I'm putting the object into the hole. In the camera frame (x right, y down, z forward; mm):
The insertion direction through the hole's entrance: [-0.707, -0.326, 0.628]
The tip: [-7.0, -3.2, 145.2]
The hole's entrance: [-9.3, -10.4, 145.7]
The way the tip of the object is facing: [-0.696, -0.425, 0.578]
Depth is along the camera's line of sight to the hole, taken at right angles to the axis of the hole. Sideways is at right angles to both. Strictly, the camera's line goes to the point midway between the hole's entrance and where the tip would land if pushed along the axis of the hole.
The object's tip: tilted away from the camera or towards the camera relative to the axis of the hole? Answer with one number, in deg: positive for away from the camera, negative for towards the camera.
-3

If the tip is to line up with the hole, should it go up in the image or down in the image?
Up

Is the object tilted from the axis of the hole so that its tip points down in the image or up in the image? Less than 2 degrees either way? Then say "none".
Up
